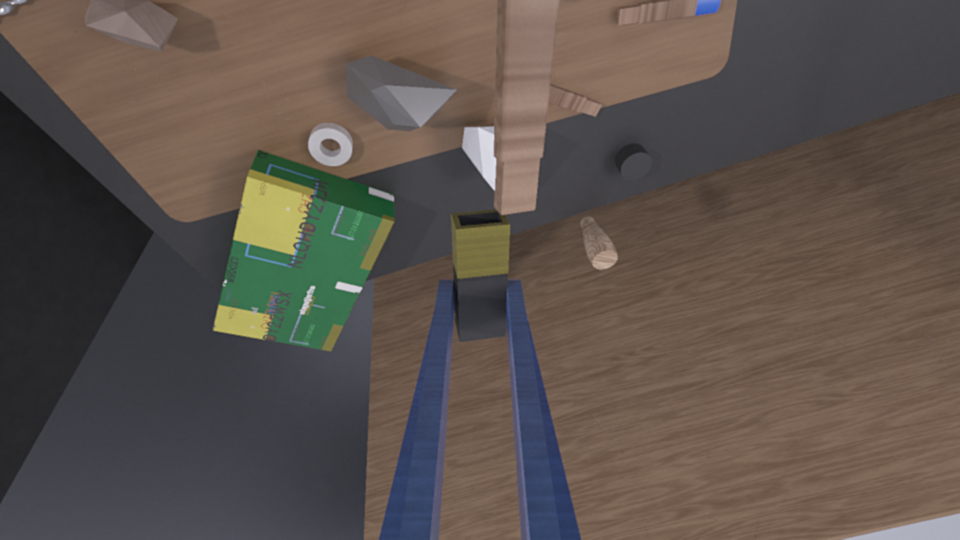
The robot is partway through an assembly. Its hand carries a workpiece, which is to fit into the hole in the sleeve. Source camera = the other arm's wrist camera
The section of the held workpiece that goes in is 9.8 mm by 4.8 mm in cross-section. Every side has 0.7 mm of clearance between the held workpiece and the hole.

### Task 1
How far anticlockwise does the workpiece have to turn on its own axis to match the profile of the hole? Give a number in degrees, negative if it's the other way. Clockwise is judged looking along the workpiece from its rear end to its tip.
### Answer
-11

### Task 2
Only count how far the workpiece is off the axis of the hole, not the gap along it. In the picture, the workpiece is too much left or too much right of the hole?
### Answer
Too much right

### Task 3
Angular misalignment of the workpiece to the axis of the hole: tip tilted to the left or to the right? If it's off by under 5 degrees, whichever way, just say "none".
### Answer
none

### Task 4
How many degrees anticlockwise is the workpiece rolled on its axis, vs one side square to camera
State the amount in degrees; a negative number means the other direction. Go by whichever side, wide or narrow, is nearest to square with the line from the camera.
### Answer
27

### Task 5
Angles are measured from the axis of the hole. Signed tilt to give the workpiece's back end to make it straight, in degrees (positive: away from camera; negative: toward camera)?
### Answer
-2°

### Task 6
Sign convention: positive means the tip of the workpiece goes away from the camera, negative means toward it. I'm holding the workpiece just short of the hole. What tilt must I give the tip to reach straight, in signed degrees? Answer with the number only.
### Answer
2

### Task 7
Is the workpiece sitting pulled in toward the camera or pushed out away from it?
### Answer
Pushed out away from the camera, 2 mm.

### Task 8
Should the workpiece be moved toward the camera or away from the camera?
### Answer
toward the camera
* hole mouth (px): (479, 218)
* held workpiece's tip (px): (514, 209)
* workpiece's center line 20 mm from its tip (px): (519, 133)
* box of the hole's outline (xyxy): [457, 211, 503, 226]
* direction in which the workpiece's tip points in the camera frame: [-0.02, 0.85, 0.53]
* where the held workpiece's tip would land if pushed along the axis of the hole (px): (514, 215)
